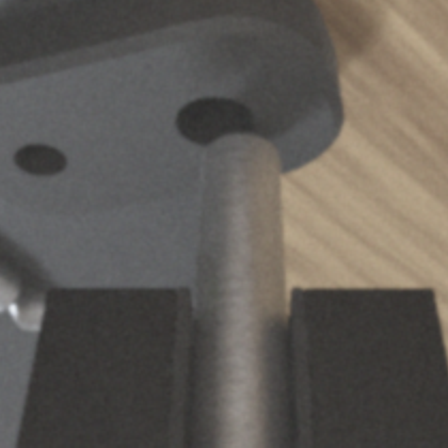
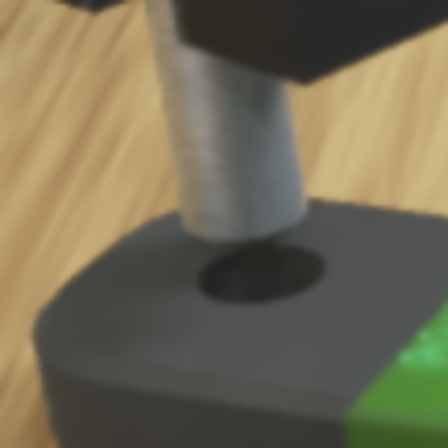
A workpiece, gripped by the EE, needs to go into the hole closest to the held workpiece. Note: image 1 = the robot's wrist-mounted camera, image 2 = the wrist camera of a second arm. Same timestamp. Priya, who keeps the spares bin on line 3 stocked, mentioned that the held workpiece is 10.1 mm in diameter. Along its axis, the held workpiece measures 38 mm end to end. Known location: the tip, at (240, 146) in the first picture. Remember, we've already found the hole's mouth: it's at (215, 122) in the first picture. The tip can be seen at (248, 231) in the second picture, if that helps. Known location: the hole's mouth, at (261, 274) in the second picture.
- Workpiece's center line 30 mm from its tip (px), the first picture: (240, 423)
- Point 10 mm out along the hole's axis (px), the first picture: (213, 194)
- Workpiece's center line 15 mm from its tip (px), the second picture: (221, 68)
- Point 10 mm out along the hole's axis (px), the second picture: (243, 166)
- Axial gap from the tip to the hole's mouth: 2.2 mm
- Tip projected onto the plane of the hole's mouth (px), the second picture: (252, 254)
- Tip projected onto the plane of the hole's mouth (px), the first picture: (240, 131)

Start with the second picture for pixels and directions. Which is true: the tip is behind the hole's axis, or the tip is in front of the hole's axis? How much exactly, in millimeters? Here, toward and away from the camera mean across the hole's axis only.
Behind, 3.8 mm
